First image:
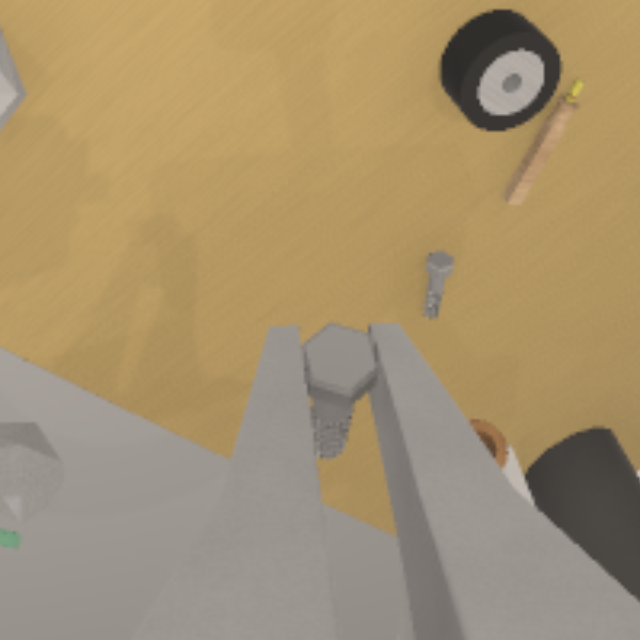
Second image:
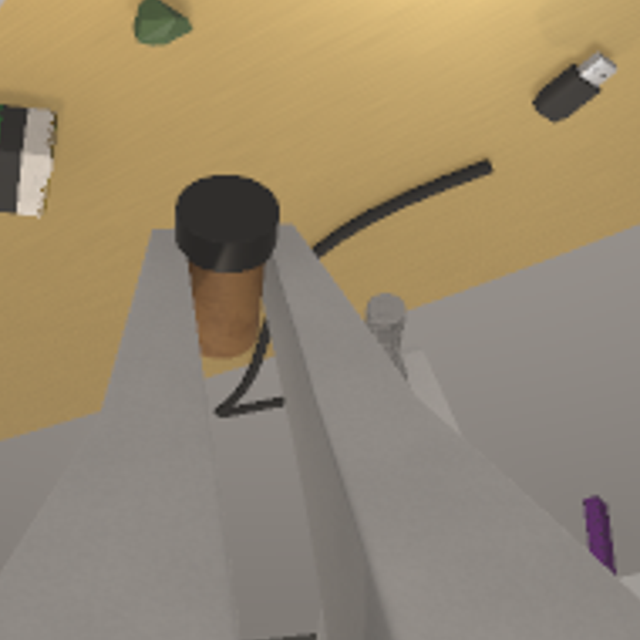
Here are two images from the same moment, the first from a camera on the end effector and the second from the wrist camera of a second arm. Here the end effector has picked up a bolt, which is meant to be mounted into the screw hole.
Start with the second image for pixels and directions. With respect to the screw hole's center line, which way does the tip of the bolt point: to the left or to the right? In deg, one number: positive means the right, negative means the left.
-4.5
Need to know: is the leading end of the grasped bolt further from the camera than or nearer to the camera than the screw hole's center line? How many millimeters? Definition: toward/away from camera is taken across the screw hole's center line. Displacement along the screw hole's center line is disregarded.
Further, 15 mm
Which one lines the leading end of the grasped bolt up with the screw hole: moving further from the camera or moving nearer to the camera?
Nearer
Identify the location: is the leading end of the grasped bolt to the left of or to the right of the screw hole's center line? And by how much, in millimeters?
Right, 30 mm
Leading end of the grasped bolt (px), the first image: (326, 442)
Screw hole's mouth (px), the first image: (479, 448)
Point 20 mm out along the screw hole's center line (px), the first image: (510, 409)
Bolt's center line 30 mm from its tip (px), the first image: (337, 375)
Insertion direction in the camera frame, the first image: [-0.02, 0.49, 0.87]
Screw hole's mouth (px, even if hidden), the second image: (220, 331)
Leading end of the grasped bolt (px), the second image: (386, 307)
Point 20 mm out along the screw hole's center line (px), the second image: (214, 398)
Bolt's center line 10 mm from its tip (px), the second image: (382, 340)
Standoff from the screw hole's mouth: 3 mm
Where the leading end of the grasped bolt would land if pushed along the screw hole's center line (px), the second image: (388, 298)
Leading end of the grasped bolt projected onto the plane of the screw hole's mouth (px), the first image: (324, 446)
